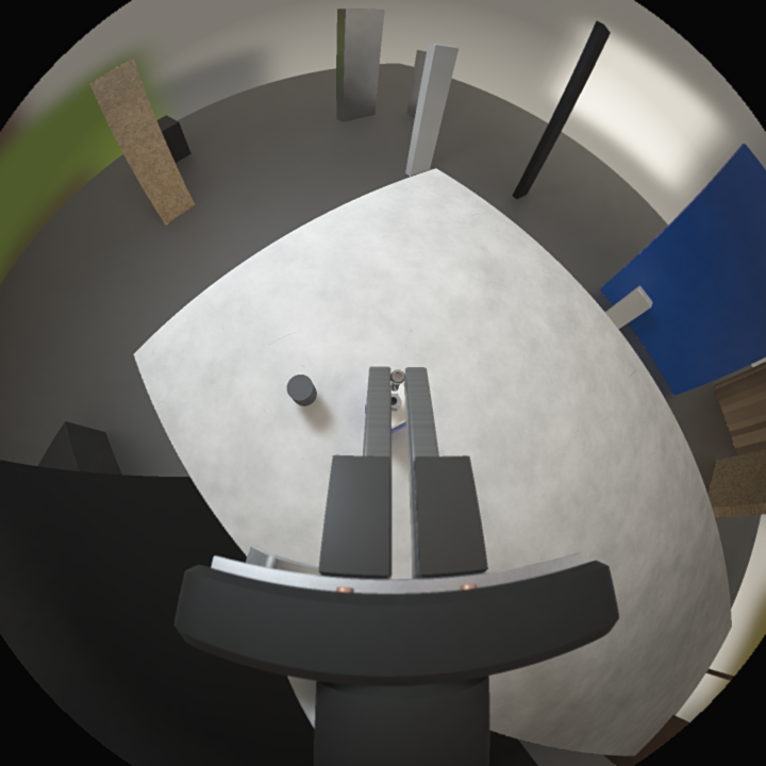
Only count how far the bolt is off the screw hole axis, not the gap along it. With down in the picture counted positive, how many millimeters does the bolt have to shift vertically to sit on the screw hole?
2.2 mm
